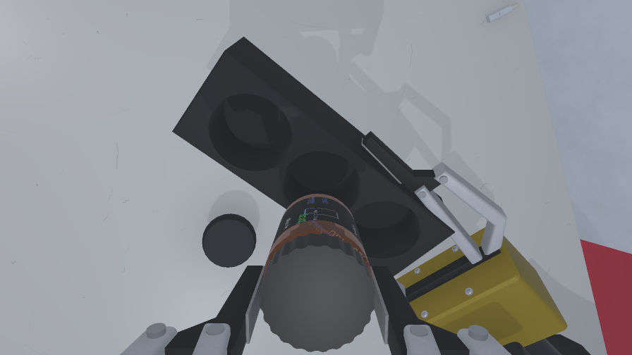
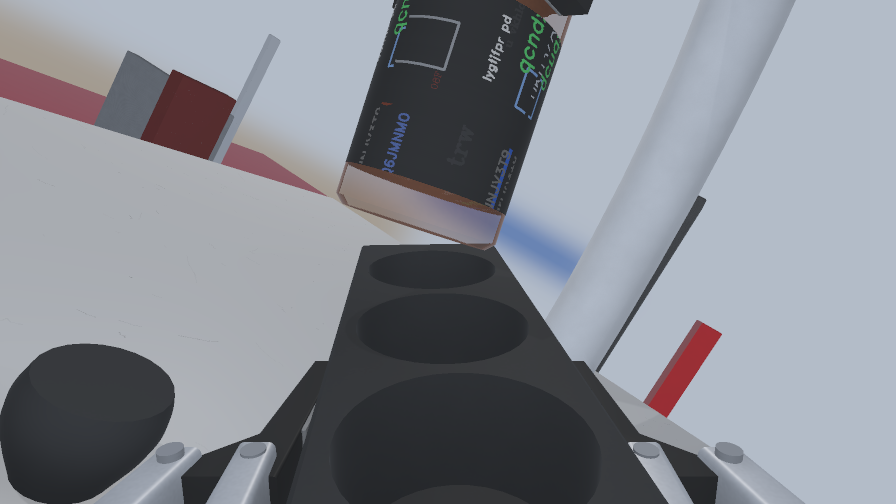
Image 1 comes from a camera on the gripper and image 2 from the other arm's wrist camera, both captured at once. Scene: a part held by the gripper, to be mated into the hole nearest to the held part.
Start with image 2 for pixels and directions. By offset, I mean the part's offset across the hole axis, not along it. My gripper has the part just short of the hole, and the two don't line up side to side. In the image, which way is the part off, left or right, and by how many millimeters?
Left, 7.1 mm

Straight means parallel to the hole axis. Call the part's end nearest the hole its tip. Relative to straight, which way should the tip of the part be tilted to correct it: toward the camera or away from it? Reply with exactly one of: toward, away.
away

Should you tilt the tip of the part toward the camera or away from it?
away

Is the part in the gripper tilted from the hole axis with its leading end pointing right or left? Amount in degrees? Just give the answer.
18° left

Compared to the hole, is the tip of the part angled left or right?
Left.

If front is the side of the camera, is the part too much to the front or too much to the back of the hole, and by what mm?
Too much to the front, 6.3 mm.
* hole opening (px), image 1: [321, 186]
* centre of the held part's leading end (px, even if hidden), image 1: [317, 229]
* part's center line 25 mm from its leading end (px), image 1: [317, 246]
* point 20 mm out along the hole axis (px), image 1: [318, 206]
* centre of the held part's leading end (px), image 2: [414, 226]
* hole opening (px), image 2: [442, 322]
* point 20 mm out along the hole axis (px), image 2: [442, 250]
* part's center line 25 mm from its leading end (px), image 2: [446, 126]
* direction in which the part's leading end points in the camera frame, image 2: [-0.31, 0.95, 0.04]
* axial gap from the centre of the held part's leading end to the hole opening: 27.7 mm
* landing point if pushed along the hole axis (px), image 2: [415, 333]
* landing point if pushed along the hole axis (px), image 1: [320, 199]

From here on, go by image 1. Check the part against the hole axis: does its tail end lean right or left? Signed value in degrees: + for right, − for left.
2

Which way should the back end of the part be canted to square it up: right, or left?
It should be canted left.
